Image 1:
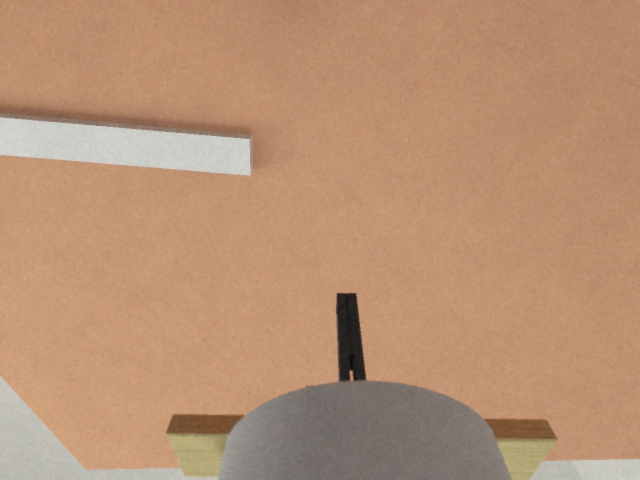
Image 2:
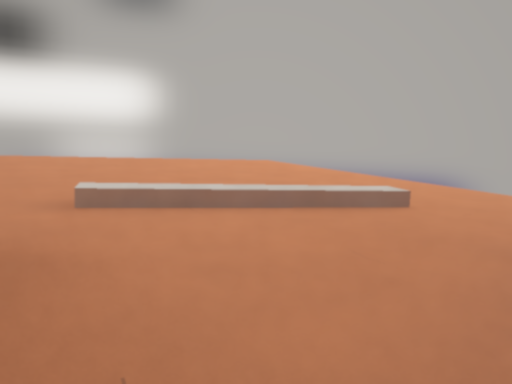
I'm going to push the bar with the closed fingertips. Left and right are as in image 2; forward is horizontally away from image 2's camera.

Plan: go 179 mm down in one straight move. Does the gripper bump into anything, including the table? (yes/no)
no
